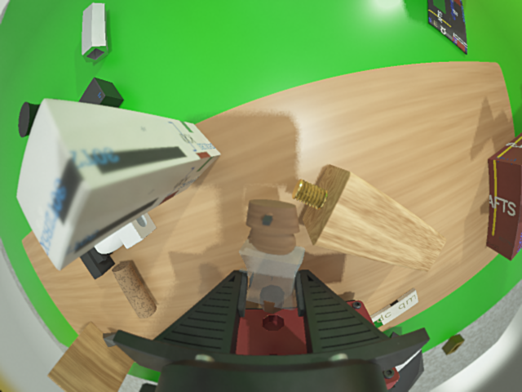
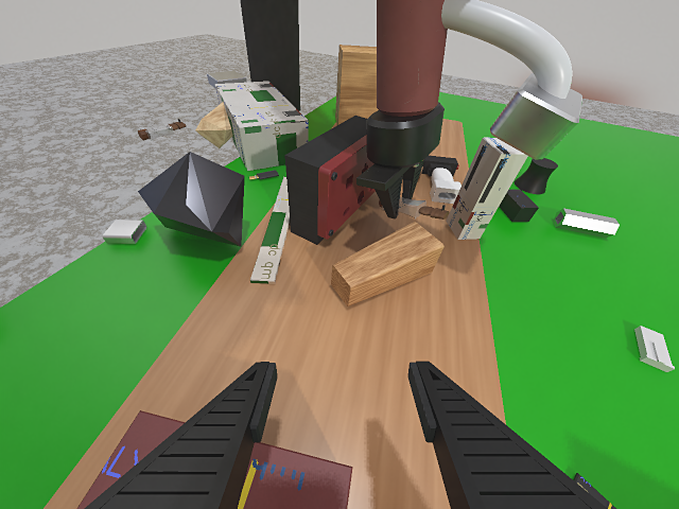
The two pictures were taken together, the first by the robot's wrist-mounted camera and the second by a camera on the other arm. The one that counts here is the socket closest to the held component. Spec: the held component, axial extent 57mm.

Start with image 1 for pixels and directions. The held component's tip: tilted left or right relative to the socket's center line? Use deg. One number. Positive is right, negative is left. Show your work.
Tip at [272, 304]
50 mm back along its center line: [272, 221]
If it were straight, that would be at [266, 211]
The difference has a component of 4.4 px right
At about 2.65 px/mm, that's 4.4 / 2.65 = 1.7 mm
Its tail end leans asin(1.7 / 50) = 2° that way, so its tip points left
=> -2
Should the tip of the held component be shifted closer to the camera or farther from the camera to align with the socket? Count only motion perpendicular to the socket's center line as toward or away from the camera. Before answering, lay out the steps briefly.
Image 1: tip at [272, 304], socket at [273, 322]
Image 2: tip at [381, 200], socket at [360, 197]
Let g be the gap along the axis, d the offset away from image 1's camera, and s the offset to the right in image 1
s ≈ 0.1 mm
In image 1 it looks 9.3 mm out along the axis: 0.66 g + 0.76 d = 9.3
In image 2 it looks 18.1 mm out along the axis: 0.94 g + 0.21 d - 0.26 s = 18.1
Solving: g = 20.5 mm, d = -5.6 mm
=> Farther
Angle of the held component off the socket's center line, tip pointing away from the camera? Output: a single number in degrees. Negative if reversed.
10
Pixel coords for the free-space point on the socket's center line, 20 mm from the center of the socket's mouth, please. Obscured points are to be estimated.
[271, 298]
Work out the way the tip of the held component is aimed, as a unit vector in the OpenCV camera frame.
[0.01, 0.92, 0.40]
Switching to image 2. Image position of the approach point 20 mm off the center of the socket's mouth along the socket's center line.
[380, 204]
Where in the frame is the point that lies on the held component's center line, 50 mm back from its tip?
[437, 213]
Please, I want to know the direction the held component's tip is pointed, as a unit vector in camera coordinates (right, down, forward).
[-0.83, -0.30, 0.47]
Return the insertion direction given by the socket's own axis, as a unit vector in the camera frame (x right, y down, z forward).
[-0.85, -0.41, 0.33]
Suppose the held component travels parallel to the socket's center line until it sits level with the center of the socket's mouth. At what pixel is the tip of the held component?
[361, 192]
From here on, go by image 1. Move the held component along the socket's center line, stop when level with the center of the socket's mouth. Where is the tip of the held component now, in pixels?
[273, 329]
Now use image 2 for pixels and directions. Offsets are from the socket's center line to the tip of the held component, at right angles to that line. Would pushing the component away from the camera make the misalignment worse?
No
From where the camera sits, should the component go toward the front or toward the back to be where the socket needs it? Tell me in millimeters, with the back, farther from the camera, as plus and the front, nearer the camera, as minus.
+3.4 mm
